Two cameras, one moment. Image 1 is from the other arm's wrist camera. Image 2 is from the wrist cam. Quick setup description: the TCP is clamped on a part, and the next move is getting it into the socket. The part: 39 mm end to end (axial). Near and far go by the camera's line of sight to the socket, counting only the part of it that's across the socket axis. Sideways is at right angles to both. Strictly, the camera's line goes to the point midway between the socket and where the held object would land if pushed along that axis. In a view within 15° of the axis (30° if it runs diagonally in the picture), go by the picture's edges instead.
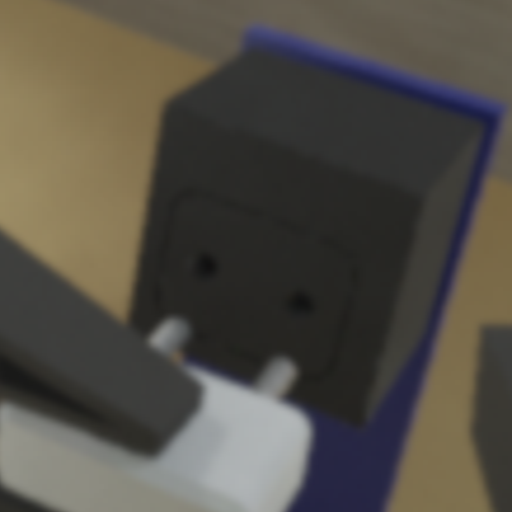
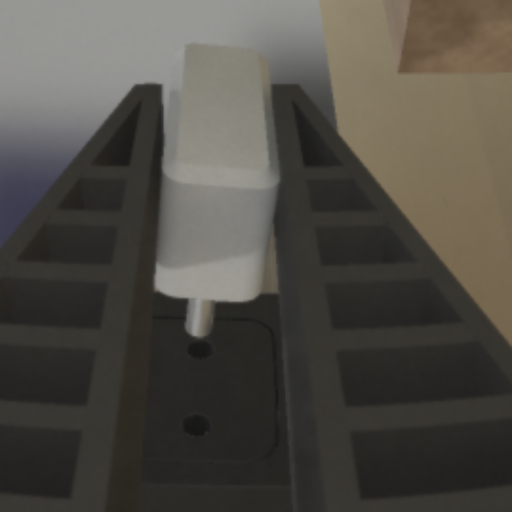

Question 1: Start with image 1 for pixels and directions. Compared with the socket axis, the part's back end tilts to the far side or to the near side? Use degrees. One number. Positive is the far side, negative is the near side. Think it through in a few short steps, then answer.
If it were straight, the part would be seen about 38° from end-on
It's seen about 42° from end-on
Its back end leans 42 - 38 = 4° to the far side, so its tip points to the near side
Answer: 4
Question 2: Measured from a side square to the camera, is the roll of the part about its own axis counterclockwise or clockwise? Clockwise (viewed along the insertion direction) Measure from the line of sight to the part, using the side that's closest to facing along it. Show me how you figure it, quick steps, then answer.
Across its tip, its midline runs from (167, 323) to (295, 373)
Square to the camera, that would run from (175, 303) to (286, 392)
So it's rolled about 23° counterclockwise
Answer: counterclockwise
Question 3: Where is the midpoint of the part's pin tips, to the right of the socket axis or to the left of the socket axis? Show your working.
Tip at (230, 348), socket at (251, 286)
Gap along the axis ≈ 19.5 mm
Pushed straight in, it lands at (276, 297)
Its miss has a component of 25.9 px right
Scale that way ≈ 5.66 px/mm
Offset = 25.9 / 5.66 = 4.6 mm
Answer: right
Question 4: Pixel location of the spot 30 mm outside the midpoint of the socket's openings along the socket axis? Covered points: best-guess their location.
(174, 365)
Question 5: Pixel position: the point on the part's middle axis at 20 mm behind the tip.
(175, 419)
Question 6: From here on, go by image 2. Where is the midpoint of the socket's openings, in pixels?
(198, 384)
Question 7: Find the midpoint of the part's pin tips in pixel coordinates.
(199, 292)
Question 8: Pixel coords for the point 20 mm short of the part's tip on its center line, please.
(210, 201)
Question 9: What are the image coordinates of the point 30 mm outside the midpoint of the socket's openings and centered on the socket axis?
(196, 266)
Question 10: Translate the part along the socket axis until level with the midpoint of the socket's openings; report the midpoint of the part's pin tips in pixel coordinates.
(200, 365)
